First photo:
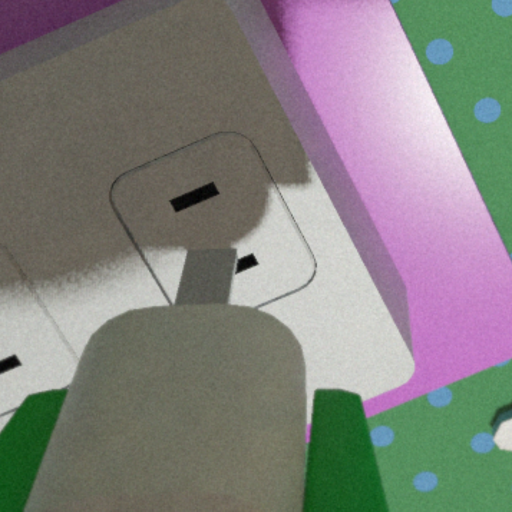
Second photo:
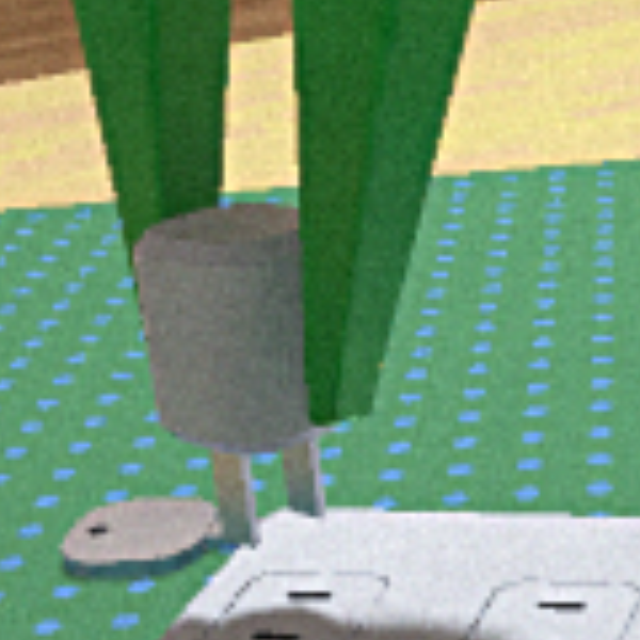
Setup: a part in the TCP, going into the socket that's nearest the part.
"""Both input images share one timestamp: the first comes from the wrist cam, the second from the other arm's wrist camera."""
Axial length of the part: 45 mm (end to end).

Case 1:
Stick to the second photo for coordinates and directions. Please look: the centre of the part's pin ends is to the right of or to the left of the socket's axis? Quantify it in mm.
left, 0.3 mm

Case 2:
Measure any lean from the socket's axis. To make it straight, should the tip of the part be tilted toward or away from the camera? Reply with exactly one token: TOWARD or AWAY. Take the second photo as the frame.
AWAY

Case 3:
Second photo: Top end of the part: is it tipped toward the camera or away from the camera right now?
away

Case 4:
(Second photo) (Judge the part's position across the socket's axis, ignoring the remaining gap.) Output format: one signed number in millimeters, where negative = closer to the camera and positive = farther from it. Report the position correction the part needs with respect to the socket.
-2.1

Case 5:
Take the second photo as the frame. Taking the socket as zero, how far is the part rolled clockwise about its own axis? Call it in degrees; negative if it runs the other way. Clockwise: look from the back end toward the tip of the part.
24

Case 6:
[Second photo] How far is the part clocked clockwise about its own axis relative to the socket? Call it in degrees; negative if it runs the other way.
24

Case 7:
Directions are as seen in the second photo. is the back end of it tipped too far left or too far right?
right

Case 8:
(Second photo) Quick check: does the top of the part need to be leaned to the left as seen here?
Yes.

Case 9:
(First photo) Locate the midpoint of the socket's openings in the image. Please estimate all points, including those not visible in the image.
[214, 232]

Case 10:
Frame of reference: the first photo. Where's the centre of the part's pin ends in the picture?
[215, 293]

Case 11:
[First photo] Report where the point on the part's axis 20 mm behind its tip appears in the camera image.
[193, 410]

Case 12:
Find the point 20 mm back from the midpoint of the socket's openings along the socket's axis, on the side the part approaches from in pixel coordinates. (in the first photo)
[192, 319]

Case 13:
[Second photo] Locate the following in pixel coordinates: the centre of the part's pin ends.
[275, 529]

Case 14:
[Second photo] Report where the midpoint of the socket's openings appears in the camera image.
[292, 616]

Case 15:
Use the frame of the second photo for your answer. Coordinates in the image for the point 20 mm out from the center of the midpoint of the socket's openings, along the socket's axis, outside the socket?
[270, 490]

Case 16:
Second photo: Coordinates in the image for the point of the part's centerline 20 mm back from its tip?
[258, 396]

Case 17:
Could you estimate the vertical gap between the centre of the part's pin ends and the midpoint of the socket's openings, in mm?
13.0 mm

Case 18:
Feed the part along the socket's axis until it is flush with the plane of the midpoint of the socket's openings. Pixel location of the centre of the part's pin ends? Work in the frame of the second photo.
[289, 610]

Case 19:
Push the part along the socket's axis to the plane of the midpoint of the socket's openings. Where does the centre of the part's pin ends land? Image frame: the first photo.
[227, 239]

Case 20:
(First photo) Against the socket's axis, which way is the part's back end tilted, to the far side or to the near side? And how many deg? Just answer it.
far side, 3°

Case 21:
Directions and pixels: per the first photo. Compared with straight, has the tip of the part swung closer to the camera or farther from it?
closer
